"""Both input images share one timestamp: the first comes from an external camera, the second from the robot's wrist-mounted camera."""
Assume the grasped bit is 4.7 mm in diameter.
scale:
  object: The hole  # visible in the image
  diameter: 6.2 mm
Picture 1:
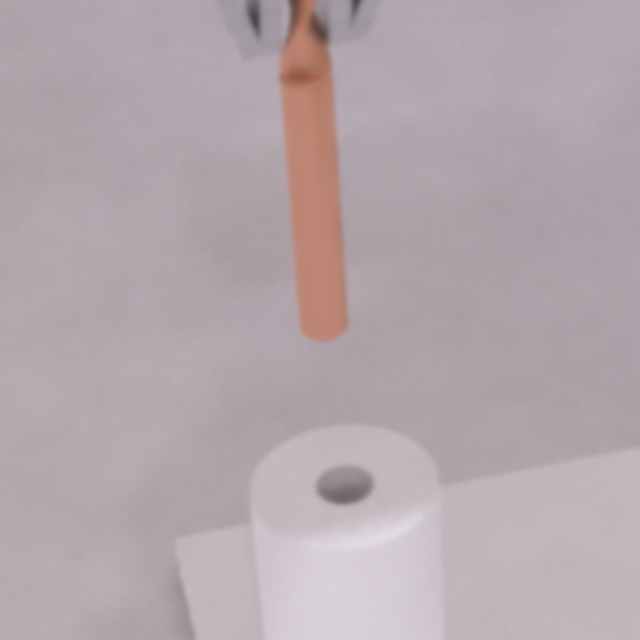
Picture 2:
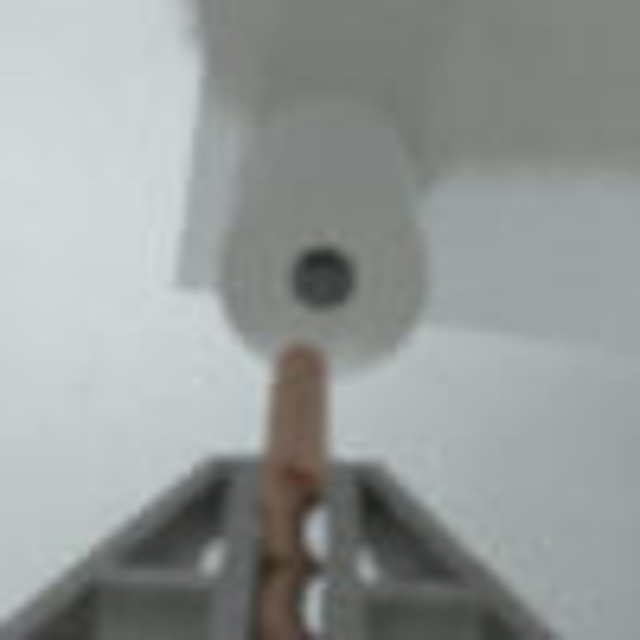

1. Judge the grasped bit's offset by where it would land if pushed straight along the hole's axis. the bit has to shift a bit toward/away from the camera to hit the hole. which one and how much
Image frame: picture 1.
away, 2 mm

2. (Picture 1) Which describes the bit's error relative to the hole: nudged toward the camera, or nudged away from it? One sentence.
It's nudged toward the camera.
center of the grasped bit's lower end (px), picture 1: [324, 329]
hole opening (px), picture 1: [345, 484]
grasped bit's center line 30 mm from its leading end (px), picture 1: [305, 60]
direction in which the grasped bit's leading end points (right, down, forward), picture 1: [-0.02, 0.82, 0.57]
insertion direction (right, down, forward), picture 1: [-0.02, 0.82, 0.57]
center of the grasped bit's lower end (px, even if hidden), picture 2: [300, 369]
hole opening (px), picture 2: [322, 279]
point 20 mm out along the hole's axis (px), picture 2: [321, 339]
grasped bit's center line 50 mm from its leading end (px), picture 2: [286, 620]
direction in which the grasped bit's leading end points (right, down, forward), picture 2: [0.07, -0.30, 0.95]
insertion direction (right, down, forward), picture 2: [0.07, -0.30, 0.95]
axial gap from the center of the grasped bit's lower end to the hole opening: 22 mm
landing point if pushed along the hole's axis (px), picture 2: [303, 298]
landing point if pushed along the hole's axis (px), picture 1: [335, 500]

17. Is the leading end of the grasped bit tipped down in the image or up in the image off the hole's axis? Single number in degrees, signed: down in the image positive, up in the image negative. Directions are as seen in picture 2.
0.0
